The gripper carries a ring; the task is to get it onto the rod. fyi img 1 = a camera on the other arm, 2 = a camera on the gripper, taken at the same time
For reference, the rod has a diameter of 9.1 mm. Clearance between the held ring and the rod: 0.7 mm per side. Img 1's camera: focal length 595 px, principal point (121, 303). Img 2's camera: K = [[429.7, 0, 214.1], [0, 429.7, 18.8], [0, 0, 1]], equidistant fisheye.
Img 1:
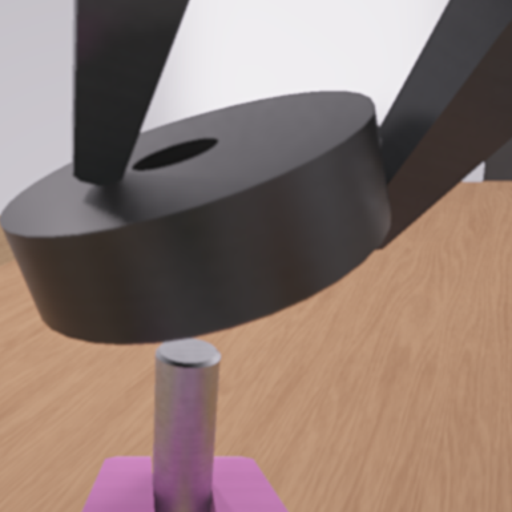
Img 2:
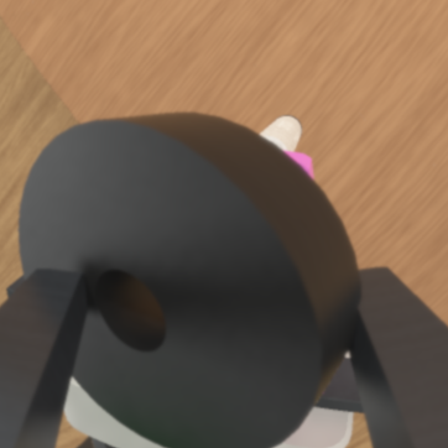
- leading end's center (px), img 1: (201, 249)
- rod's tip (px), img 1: (187, 349)
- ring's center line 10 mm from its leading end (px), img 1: (179, 172)
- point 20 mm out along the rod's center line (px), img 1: (194, 207)
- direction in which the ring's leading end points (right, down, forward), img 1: [0.31, 0.86, 0.41]
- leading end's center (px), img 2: (195, 274)
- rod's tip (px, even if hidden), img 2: (224, 211)
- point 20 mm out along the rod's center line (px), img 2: (184, 259)
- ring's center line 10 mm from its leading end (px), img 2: (142, 304)
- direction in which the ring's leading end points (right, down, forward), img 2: [0.55, 0.10, 0.83]
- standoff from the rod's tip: 15.6 mm
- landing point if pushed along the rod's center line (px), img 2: (223, 234)
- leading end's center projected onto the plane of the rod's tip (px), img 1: (196, 362)
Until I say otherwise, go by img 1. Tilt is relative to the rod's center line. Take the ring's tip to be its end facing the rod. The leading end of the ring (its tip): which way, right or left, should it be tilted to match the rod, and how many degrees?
Left, 17°
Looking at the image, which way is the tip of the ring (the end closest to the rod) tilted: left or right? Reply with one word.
right
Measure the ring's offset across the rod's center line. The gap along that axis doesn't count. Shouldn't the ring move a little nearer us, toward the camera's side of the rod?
No
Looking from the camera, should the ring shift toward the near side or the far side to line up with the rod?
Far side
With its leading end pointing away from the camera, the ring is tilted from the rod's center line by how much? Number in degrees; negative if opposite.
7
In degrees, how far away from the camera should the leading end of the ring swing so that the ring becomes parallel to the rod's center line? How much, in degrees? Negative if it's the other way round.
-7
